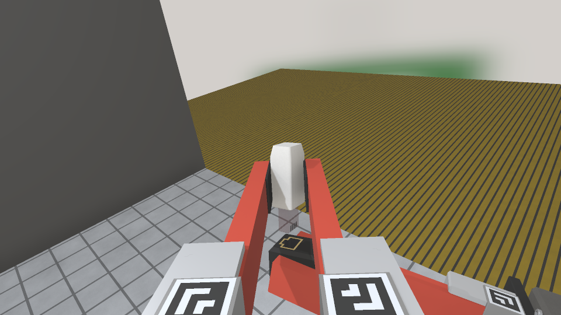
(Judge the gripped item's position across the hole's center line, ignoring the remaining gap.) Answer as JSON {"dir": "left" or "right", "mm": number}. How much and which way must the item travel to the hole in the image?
{"dir": "right", "mm": 1.5}

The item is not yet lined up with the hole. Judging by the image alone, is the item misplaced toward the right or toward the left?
Toward the left
